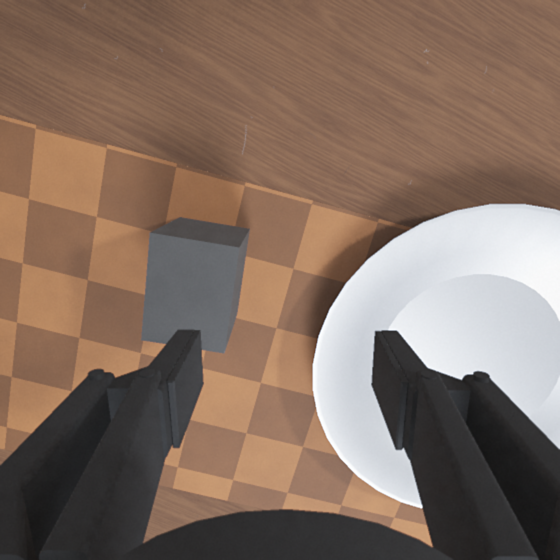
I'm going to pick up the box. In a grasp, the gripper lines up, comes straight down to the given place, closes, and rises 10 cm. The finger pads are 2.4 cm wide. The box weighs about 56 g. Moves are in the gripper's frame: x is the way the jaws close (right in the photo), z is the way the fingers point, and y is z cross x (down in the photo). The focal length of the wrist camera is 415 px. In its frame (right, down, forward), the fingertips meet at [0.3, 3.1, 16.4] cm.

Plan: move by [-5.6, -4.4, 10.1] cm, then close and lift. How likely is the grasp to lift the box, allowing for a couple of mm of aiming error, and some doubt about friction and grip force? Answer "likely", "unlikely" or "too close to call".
unlikely

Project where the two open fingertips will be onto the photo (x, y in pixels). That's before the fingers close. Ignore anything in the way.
[138, 214] and [249, 214]

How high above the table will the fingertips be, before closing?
4.6 cm
